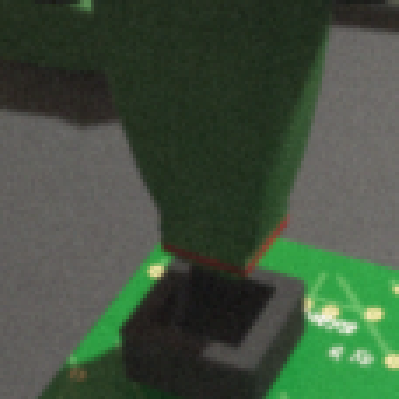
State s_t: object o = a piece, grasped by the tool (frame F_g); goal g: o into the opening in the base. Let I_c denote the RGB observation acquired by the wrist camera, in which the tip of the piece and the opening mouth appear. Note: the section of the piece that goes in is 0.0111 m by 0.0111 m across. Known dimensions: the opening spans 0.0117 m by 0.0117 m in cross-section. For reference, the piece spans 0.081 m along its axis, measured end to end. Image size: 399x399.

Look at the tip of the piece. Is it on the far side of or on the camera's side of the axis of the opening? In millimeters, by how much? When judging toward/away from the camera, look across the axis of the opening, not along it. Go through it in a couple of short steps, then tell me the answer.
Lower end at (227, 262), opening at (214, 304)
Gap along the axis ≈ 3.3 mm
Pushed straight in, it lands at (228, 283)
Its miss has a component of 20.1 px away from the camera
Scale that way ≈ 5.57 px/mm
Offset = 20.1 / 5.57 = 3.6 mm
So: 3.6 mm to the far side
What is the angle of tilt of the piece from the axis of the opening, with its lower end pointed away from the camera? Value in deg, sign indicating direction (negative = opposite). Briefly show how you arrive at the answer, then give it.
If it were straight, the piece would be seen about 49° from end-on
It's seen about 49° from end-on
Its upper end leans 49 - 49 = 0°
So: 0
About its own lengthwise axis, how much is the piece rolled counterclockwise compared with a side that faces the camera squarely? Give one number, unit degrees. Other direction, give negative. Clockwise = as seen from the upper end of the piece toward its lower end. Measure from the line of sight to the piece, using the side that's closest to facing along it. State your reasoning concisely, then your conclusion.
Across its lower end, its midline runs from (209, 257) to (245, 268)
Square to the camera, that would run from (207, 263) to (247, 261)
So it's rolled about 30° clockwise
So: -30
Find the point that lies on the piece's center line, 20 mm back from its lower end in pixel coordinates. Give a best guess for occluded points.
(220, 126)
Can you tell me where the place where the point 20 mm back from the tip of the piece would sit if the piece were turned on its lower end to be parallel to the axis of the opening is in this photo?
(220, 126)
